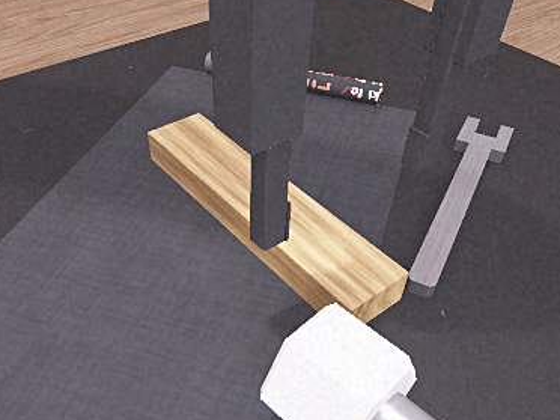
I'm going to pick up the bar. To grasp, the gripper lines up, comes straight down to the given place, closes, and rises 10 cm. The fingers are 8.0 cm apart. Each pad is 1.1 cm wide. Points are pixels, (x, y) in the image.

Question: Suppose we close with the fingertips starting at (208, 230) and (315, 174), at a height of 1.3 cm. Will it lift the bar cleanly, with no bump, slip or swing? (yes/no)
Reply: yes
